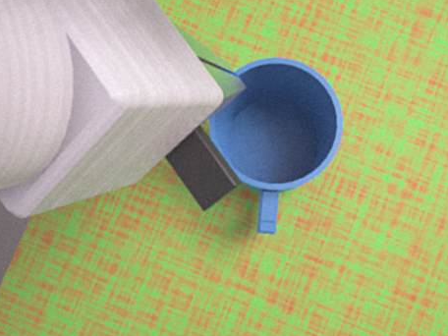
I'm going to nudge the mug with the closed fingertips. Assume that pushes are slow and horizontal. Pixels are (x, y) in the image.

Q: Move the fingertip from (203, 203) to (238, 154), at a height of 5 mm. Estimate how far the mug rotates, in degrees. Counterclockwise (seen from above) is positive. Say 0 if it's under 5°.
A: -10

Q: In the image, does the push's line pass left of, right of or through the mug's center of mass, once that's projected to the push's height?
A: Left of it
